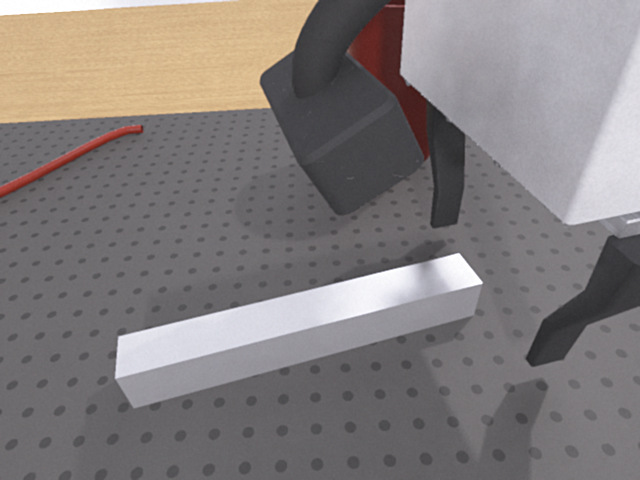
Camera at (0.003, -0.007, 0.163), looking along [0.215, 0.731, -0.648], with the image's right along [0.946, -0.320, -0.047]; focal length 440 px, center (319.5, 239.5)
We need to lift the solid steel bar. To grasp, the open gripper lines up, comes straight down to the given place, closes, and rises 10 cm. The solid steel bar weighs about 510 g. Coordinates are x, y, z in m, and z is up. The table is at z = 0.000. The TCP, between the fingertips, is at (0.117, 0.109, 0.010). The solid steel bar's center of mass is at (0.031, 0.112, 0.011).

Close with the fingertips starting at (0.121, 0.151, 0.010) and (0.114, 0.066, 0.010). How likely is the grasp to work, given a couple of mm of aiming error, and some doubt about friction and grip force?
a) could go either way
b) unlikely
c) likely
b
